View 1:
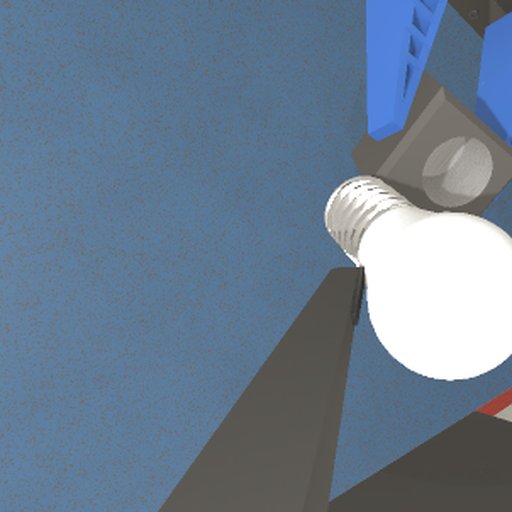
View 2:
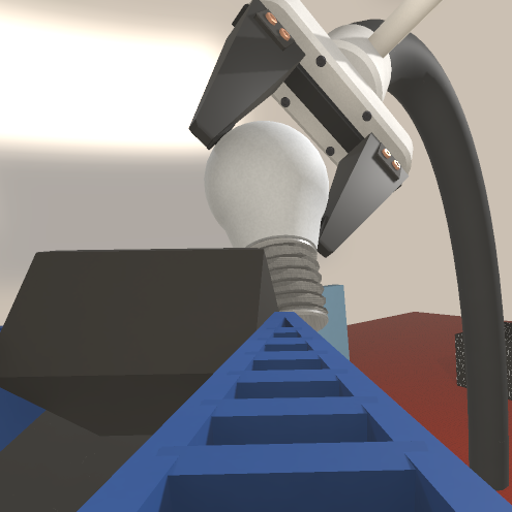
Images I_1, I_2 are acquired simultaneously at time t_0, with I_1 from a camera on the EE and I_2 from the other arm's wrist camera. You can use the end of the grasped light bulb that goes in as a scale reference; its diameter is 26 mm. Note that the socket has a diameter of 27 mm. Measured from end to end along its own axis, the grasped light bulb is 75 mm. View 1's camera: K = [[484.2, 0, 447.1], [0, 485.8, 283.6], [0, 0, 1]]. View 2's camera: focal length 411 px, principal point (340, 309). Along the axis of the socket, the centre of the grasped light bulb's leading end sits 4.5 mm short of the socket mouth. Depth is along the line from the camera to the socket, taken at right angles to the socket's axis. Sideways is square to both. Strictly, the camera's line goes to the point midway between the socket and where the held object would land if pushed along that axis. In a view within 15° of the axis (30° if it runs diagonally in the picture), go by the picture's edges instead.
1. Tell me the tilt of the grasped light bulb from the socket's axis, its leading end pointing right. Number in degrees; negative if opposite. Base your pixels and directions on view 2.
12
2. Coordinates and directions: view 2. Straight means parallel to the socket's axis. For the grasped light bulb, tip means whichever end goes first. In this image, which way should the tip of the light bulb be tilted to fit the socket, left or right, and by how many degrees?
Left, 12 degrees
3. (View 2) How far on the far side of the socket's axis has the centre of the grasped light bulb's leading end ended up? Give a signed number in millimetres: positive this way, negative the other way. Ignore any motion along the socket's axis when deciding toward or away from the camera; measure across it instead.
22
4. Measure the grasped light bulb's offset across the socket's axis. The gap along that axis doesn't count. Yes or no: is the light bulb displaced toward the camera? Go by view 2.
No
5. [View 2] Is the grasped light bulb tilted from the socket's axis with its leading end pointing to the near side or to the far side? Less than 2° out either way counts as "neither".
far side
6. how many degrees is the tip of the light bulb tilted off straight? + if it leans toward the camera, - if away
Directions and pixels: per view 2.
-8°
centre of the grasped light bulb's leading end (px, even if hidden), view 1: (358, 210)
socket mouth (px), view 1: (458, 173)
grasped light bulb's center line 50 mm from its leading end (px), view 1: (442, 287)
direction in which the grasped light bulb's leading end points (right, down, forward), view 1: [-0.57, -0.51, 0.64]
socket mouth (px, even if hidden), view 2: (178, 291)
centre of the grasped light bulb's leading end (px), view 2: (289, 328)
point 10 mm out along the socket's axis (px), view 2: (185, 259)
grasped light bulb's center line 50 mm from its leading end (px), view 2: (269, 196)
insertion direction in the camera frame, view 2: [0.02, 0.86, -0.51]
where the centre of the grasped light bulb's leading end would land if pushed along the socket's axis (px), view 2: (289, 341)
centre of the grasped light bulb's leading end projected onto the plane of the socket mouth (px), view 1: (356, 204)
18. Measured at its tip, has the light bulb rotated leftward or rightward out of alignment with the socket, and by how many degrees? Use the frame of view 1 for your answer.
Leftward, 13°
